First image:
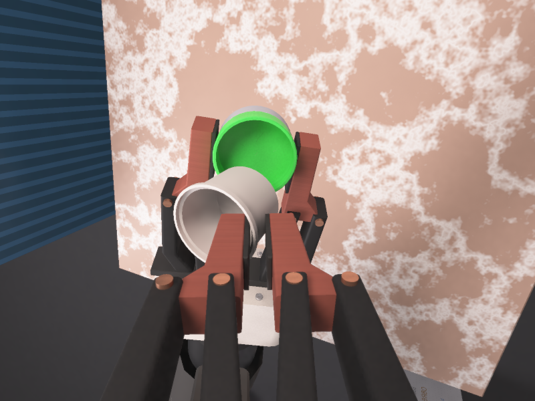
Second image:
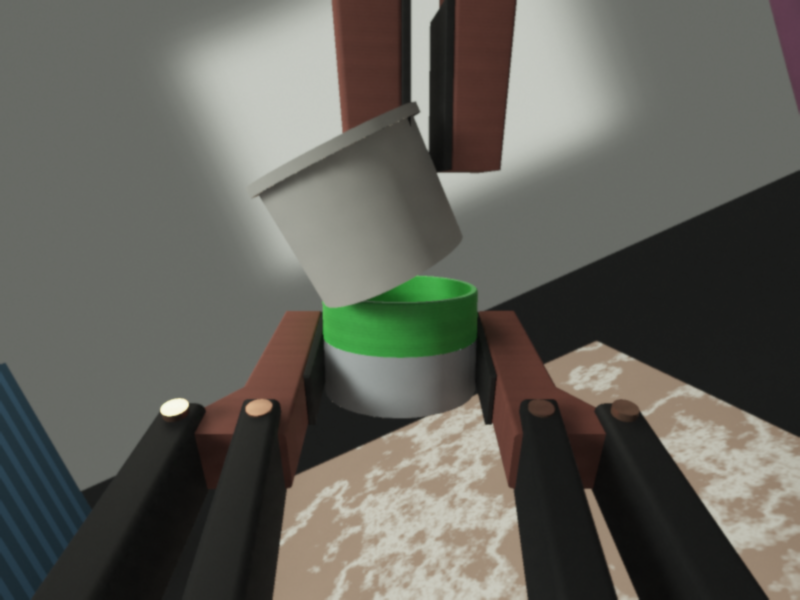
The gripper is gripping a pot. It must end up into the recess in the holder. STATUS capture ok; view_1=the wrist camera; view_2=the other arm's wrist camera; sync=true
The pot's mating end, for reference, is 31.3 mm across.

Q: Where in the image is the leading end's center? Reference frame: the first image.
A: (245, 200)
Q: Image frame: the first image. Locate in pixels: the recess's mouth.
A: (255, 159)
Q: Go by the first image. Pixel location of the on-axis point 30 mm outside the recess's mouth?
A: (254, 186)
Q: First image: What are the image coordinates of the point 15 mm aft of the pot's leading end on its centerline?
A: (228, 215)
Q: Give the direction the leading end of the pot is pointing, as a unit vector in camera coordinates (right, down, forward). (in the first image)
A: [0.42, -0.41, 0.81]
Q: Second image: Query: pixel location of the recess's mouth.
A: (400, 287)
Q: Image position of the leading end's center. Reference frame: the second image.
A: (392, 267)
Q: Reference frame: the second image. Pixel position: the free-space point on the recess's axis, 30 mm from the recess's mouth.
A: (400, 158)
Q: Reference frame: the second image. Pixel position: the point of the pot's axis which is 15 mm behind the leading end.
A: (358, 201)
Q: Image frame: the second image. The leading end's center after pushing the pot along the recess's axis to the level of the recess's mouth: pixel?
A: (392, 301)
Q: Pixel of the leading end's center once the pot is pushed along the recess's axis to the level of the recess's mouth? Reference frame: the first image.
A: (246, 193)
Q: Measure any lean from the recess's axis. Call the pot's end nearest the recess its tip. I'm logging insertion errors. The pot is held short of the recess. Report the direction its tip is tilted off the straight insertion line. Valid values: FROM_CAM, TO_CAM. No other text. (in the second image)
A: FROM_CAM
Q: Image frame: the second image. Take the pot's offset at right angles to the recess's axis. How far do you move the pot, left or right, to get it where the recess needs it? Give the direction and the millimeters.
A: 1.7 mm right
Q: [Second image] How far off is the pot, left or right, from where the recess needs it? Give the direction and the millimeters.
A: 1.7 mm left
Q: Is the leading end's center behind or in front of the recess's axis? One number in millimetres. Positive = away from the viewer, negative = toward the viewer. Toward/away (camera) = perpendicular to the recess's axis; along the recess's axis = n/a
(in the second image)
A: -16.8
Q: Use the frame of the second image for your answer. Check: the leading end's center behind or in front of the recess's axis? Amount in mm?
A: 16.8 mm in front
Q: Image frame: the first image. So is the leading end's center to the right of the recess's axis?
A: no
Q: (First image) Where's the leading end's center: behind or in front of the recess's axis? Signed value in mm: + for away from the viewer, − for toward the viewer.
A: 16.6
